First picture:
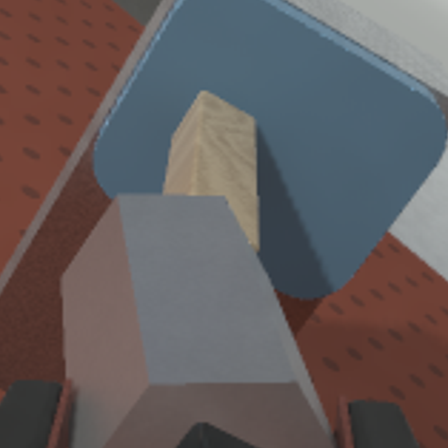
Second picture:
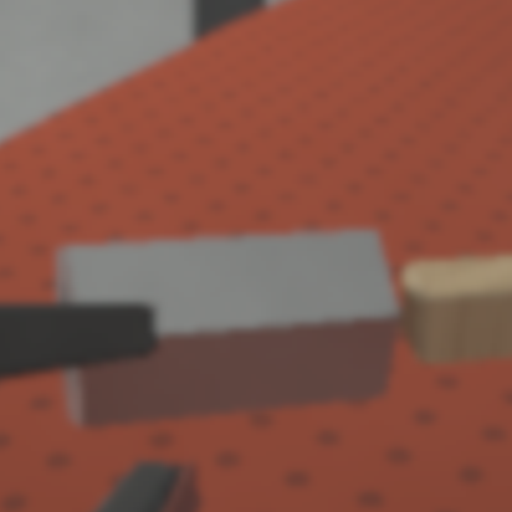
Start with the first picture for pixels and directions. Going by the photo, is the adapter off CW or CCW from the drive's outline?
It's off 3° CW.
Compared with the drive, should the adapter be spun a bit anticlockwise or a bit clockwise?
anticlockwise
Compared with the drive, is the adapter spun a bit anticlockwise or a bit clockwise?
clockwise
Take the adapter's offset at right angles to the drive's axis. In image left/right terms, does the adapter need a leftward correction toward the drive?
No
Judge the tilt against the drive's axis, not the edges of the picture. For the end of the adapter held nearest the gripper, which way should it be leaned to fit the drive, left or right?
left
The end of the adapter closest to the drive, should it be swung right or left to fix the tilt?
It should be swung right.
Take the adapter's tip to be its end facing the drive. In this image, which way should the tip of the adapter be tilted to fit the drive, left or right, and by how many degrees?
Right, 10 degrees
